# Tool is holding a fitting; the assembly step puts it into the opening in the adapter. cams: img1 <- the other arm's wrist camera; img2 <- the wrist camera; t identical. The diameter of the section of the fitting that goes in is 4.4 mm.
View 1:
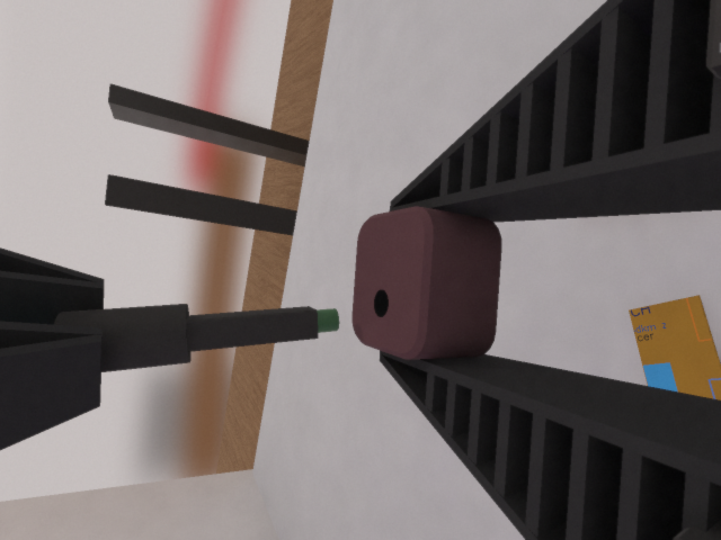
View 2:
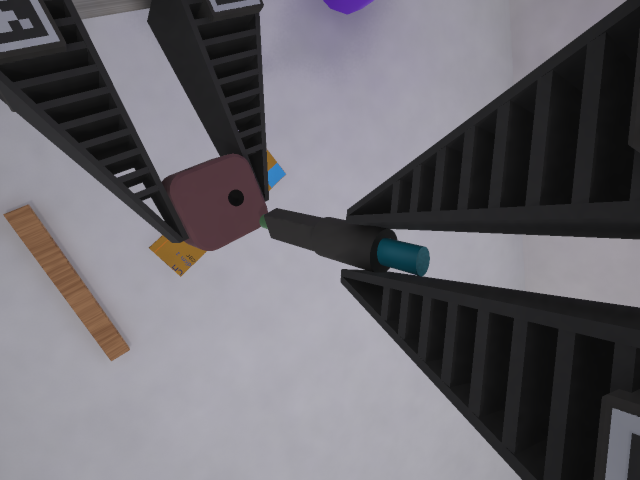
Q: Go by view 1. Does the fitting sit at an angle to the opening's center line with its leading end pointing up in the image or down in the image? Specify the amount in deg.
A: 6° up
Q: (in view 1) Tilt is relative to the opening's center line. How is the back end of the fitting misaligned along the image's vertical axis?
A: Tilted down
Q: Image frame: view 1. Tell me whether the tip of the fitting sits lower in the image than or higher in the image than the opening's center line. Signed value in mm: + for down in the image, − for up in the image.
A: 3.3
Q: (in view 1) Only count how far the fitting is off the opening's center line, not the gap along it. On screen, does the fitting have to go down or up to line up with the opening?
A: Up
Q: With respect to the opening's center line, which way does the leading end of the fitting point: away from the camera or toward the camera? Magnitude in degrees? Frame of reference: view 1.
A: 10° toward
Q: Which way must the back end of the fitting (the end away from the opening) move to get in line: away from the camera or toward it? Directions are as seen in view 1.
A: Toward it
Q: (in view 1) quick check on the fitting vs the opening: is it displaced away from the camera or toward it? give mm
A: away from the camera, 9.7 mm
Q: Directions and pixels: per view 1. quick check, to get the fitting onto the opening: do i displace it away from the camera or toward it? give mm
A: toward the camera, 9.7 mm
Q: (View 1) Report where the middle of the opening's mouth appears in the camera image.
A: (381, 303)
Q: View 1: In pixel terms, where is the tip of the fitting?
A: (336, 319)
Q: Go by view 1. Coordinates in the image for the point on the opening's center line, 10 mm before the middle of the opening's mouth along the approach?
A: (330, 301)
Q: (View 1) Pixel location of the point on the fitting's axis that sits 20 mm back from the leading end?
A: (228, 329)
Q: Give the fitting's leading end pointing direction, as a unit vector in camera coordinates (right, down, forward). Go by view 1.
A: [0.94, -0.05, 0.33]
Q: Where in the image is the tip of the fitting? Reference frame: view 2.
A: (265, 220)
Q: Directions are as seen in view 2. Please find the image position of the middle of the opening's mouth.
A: (236, 197)
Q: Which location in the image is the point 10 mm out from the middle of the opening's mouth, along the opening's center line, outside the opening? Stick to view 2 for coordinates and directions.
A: (249, 197)
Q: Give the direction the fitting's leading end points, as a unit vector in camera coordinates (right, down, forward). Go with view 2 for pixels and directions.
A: [-0.69, -0.20, 0.69]
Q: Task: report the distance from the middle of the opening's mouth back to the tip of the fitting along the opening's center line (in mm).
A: 4.2
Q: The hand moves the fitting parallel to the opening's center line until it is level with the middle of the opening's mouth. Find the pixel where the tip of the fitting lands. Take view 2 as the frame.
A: (259, 220)
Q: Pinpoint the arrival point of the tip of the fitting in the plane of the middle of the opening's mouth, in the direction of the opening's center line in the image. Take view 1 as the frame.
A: (355, 319)
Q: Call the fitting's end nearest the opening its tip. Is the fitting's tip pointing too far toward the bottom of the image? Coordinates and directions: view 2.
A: No
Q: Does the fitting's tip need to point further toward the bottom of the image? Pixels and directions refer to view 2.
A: Yes
